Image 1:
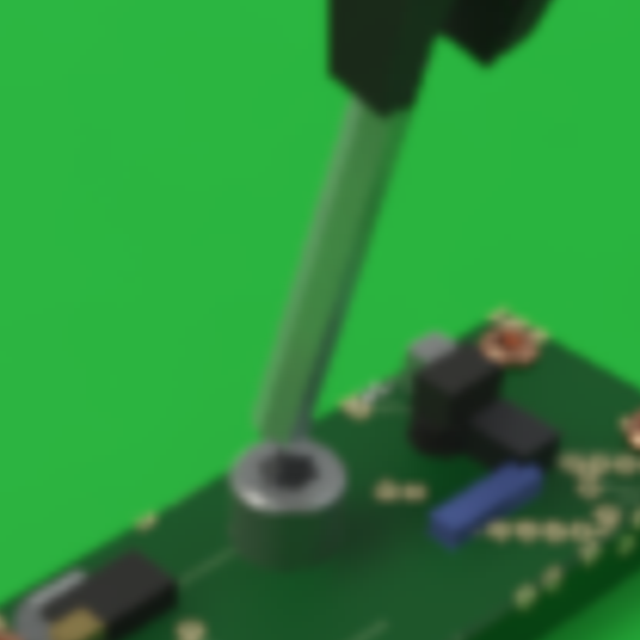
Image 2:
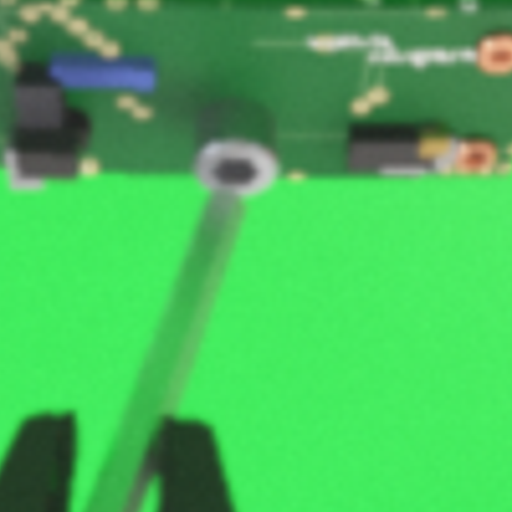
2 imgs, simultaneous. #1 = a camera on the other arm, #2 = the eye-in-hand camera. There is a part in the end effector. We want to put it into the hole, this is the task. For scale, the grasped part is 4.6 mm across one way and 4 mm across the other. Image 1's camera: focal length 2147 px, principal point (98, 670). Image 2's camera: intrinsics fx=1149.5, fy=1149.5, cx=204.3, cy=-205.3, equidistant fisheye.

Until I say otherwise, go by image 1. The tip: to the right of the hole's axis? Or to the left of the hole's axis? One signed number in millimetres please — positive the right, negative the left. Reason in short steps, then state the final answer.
Tip at (277, 432), hole at (288, 470)
Gap along the axis ≈ 2.1 mm
Pushed straight in, it lands at (276, 453)
Its miss has a component of 12.2 px to the left
Scale that way ≈ 12.71 px/mm
Offset = 12.2 / 12.71 = 1.0 mm
So: -1.0

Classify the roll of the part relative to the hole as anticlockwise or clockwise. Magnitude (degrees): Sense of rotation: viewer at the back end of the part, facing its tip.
Hard to tell from this view: somewhere between 20° clockwise and 12° anticlockwise. A closer look or another angle would help.

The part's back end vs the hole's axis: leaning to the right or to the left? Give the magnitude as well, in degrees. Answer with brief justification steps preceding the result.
Tip at (277, 432)
20 mm back along its center line: (350, 204)
If it were straight, that would be at (288, 211)
The difference has a component of 62.3 px to the right
At about 13.85 px/mm, that's 62.3 / 13.85 = 4.5 mm
Its back end leans asin(4.5 / 20) = 13° that way, so its tip points to the left
So: right, 13°

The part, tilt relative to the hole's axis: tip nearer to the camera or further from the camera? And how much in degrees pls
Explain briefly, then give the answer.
If it were straight, the part would be seen about 52° from end-on
It's seen about 60° from end-on
Its back end leans 60 - 52 = 8° further from the camera, so its tip points nearer to the camera
So: nearer, 8°

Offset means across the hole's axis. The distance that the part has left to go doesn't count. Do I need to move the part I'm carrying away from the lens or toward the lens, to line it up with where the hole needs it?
I need to move it toward the lens.

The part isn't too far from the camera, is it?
Yes, it is.
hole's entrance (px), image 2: (235, 172)
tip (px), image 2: (226, 200)
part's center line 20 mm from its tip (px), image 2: (173, 348)
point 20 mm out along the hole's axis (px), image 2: (235, 333)
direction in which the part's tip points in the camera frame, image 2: [0.26, -0.43, 0.86]
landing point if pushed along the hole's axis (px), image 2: (227, 184)

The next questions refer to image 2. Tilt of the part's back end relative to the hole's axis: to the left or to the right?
left

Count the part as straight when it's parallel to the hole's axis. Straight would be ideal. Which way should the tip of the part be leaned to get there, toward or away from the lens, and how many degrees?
Toward the lens, 5°

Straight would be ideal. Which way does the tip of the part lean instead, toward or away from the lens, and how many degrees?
Away from the lens, 5°
